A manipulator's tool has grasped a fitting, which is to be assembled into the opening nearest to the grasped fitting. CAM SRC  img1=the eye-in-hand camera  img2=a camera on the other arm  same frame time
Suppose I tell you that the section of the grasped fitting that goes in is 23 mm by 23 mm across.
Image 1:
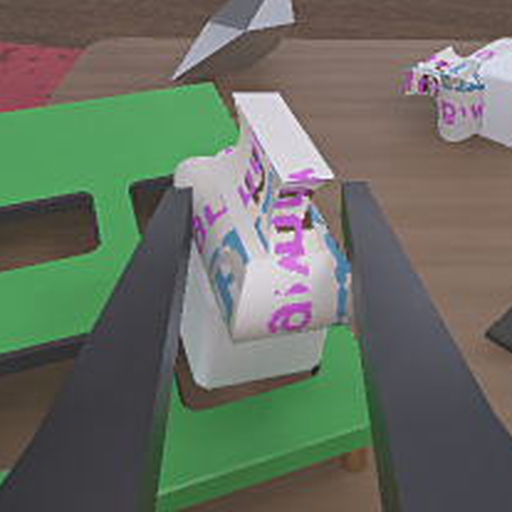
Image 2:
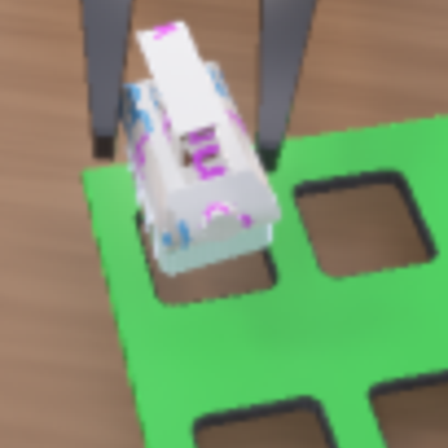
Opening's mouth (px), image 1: [238, 342]
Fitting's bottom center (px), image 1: [242, 330]
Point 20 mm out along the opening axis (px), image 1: [237, 248]
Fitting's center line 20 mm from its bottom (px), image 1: [260, 236]
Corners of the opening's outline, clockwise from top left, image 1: [163, 315], [280, 286], [320, 372], [187, 411]
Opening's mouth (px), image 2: [205, 247]
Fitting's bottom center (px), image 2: [203, 220]
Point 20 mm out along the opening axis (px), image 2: [212, 184]
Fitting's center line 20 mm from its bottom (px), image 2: [192, 153]
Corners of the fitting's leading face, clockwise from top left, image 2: [138, 196], [240, 167], [272, 245], [165, 276]
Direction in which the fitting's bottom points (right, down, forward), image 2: [0.14, 0.67, 0.73]
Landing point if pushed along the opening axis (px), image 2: [202, 235]
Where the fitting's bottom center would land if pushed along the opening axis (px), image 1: [242, 354]

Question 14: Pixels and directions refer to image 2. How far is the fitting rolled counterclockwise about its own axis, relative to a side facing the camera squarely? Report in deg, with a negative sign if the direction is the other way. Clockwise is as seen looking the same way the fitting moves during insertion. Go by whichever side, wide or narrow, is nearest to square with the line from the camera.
+9

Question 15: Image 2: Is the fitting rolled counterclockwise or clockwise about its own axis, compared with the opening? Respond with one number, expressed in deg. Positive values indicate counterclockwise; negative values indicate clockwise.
+2

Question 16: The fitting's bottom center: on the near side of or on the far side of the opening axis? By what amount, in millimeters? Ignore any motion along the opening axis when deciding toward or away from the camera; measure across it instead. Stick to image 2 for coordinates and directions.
Far side, 2.8 mm

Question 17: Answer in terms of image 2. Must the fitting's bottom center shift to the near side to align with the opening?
Yes

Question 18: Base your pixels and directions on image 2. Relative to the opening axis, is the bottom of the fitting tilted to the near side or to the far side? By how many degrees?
Near side, 1 degree

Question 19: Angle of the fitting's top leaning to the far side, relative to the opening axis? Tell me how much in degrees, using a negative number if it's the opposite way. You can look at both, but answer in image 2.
+1

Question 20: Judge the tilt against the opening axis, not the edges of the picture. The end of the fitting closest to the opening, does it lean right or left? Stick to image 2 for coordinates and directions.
It leans right.

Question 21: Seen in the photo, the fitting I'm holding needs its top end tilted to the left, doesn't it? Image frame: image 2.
No

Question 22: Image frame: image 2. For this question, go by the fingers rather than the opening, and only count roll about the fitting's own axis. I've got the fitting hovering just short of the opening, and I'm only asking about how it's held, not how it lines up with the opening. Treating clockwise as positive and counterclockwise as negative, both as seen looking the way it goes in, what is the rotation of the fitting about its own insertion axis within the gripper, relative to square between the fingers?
-19°

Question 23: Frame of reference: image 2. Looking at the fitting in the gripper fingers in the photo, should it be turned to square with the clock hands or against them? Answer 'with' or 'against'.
with

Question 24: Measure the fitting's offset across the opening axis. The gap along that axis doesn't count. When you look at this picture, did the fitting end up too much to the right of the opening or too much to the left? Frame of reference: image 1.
right

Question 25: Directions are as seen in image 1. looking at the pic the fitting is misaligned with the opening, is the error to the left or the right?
to the right

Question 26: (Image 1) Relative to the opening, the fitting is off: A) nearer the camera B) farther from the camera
A

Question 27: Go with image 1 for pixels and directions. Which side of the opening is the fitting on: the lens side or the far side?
the lens side
